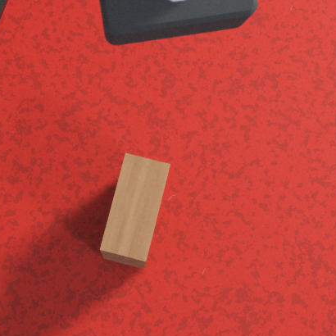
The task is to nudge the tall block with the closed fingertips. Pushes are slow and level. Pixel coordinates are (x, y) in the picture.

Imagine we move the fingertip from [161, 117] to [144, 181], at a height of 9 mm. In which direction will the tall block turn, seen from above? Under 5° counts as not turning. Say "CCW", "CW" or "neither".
neither
